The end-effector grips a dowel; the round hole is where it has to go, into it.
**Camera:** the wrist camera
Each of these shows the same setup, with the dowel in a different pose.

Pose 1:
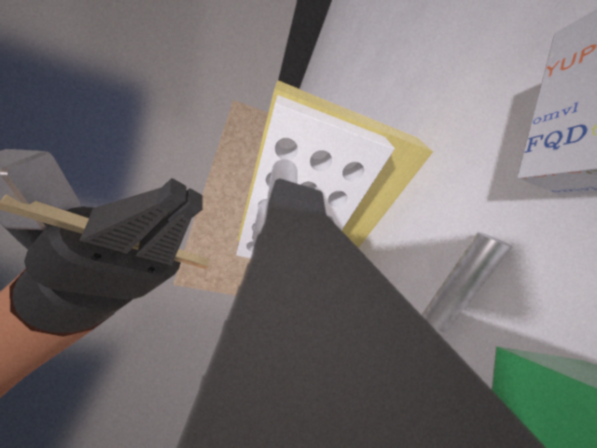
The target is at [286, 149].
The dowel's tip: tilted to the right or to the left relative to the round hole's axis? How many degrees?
0°
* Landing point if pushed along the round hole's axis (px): [286, 149]
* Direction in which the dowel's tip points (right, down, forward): [-0.01, -0.66, 0.75]

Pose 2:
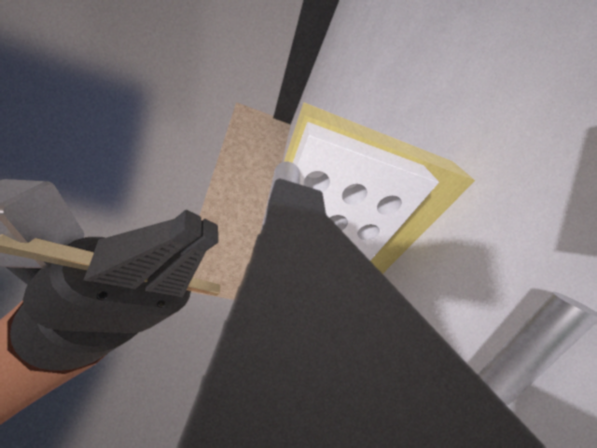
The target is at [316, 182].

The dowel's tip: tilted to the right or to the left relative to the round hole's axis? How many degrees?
Right, 1°
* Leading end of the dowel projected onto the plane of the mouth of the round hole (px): [287, 172]
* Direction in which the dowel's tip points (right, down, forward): [0.02, -0.64, 0.77]

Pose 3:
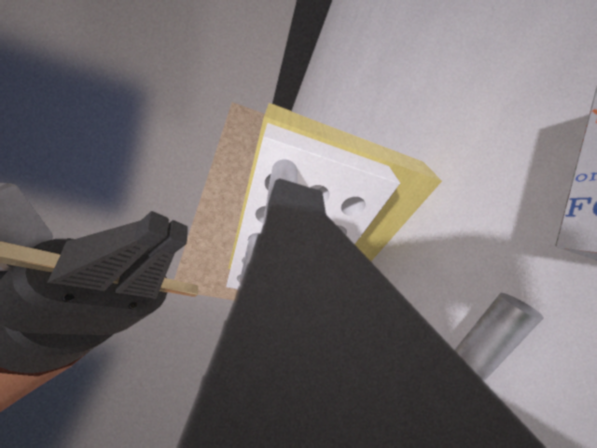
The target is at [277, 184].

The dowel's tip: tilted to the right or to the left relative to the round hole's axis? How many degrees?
0°
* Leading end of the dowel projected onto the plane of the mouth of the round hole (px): [284, 171]
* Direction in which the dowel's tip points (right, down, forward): [-0.01, -0.66, 0.75]
